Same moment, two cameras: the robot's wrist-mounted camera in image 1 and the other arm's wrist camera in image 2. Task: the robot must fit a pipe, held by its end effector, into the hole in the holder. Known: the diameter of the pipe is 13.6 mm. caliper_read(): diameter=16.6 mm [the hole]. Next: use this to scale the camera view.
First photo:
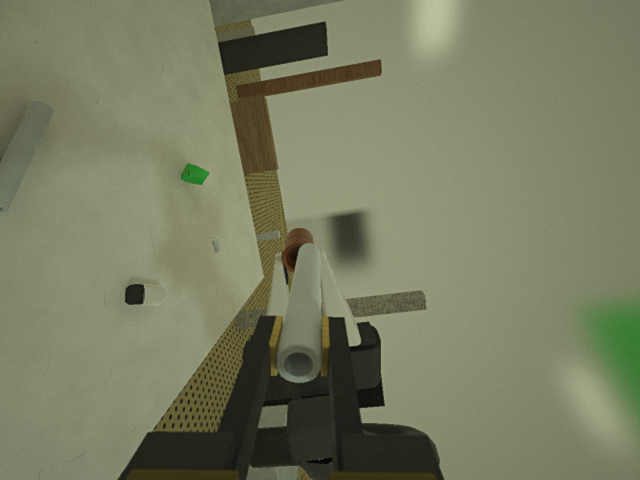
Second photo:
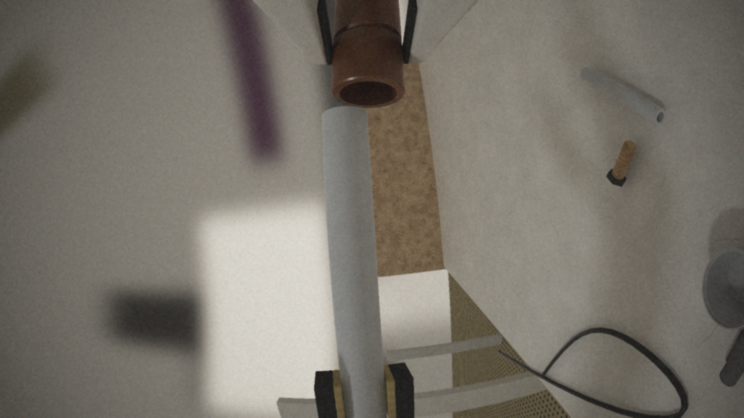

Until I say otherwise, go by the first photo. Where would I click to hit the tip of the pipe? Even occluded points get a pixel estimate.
(309, 253)

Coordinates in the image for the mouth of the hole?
(298, 258)

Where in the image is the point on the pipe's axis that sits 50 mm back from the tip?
(305, 289)

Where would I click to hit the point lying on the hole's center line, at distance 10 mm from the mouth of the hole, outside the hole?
(298, 264)

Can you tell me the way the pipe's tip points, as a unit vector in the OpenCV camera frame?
[-0.01, -0.28, 0.96]

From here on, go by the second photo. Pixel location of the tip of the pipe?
(344, 114)

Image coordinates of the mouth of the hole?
(368, 94)

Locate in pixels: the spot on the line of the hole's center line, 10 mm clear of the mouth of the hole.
(368, 126)

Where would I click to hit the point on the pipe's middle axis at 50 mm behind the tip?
(354, 283)

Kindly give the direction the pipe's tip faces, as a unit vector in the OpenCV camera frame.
[-0.06, -1.00, 0.05]

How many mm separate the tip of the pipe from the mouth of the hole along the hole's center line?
5 mm

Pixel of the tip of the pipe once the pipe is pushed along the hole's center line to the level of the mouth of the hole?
(344, 101)

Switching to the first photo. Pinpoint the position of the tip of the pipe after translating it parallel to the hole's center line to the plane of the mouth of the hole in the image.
(309, 251)

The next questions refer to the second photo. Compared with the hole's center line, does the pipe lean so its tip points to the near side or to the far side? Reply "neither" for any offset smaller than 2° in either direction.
neither

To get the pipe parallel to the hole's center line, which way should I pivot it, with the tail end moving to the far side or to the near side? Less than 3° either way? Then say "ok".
ok

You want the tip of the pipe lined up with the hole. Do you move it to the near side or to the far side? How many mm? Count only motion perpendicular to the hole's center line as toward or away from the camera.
Near side, 5 mm

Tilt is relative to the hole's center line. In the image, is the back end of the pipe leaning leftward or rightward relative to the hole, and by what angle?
Rightward, 2.9°
